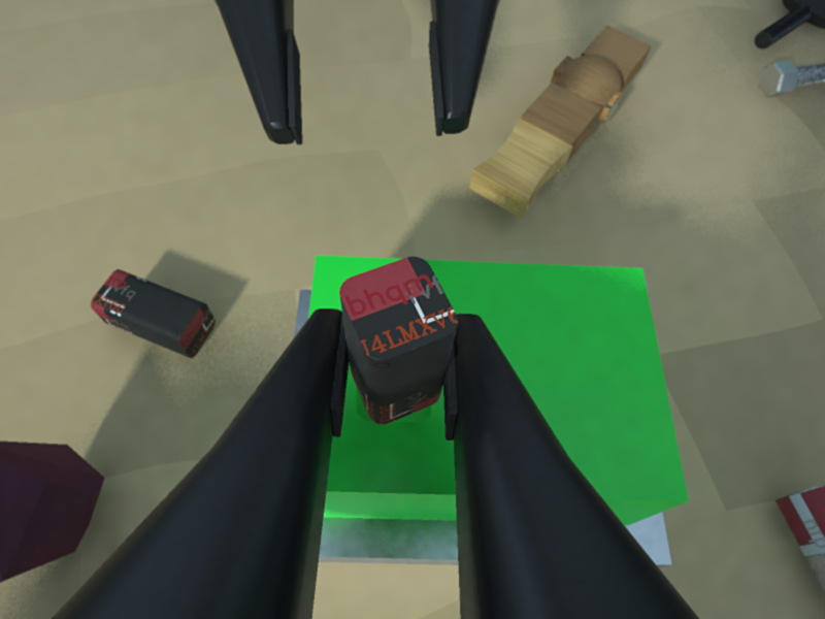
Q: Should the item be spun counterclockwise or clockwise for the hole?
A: Clockwise
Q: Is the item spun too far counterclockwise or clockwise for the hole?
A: Counterclockwise
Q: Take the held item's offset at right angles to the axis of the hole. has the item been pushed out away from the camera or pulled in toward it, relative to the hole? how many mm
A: pulled in toward the camera, 5.0 mm
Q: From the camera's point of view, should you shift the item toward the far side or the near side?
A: The far side
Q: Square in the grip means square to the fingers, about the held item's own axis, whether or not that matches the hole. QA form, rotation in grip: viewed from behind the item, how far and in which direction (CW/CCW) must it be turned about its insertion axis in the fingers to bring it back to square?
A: 25° CW
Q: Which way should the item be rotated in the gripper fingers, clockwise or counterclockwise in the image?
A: Clockwise
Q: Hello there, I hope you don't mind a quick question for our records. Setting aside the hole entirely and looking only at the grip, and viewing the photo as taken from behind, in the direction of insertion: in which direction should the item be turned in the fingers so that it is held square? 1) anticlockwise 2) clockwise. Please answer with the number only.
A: 2
